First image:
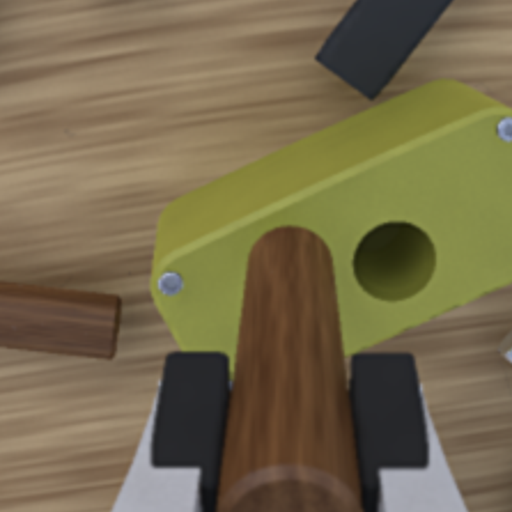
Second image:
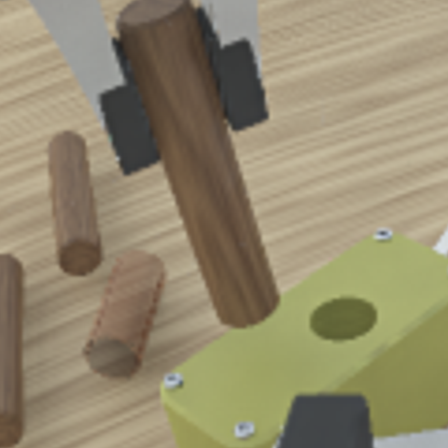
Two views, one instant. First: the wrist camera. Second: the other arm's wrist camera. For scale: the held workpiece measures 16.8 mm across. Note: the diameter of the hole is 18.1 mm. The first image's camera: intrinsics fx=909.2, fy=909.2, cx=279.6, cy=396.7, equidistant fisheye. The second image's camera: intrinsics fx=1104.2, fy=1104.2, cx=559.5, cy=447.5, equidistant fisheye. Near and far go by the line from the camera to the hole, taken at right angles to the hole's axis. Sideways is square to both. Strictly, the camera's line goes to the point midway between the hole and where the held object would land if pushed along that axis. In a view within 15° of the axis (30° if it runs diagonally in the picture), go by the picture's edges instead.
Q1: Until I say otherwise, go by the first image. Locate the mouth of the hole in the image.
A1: (394, 261)
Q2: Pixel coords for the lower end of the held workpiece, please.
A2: (290, 264)
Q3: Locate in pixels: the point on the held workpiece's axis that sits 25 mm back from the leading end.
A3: (290, 314)
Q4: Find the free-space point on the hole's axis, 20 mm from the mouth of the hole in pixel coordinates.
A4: (416, 296)
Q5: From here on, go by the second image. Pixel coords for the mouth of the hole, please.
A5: (343, 318)
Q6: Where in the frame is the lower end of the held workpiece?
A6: (249, 308)
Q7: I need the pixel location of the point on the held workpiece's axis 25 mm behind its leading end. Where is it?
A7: (223, 231)
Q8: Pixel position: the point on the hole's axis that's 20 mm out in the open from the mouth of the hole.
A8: (334, 257)
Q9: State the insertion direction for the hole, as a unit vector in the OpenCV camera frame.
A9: [-0.02, 0.69, 0.72]
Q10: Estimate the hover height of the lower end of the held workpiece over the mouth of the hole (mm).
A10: 10.1 mm
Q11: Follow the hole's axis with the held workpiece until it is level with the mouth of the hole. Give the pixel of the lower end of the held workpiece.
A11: (255, 338)
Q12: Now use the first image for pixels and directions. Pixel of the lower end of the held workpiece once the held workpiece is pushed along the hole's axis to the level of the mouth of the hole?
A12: (285, 248)
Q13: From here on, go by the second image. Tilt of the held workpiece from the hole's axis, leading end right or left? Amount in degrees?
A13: Right, 5°
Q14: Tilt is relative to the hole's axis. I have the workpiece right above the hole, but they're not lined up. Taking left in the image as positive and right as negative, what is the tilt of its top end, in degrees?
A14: 5°
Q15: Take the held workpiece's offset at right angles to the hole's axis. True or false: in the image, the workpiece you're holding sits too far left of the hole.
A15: True
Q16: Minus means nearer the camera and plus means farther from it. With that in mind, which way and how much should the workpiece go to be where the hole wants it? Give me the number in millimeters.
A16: +1.1 mm
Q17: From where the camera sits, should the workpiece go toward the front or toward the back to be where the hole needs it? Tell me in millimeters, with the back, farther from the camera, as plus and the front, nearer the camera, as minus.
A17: +1.1 mm
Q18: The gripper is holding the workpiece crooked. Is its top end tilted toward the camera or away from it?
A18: toward
